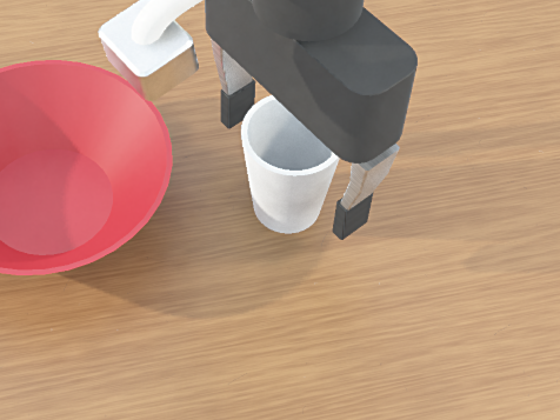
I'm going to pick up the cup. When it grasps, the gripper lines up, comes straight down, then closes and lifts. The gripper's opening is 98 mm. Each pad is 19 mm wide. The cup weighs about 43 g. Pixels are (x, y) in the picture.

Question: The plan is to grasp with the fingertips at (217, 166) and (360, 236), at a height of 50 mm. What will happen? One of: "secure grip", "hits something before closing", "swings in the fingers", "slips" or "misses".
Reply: slips
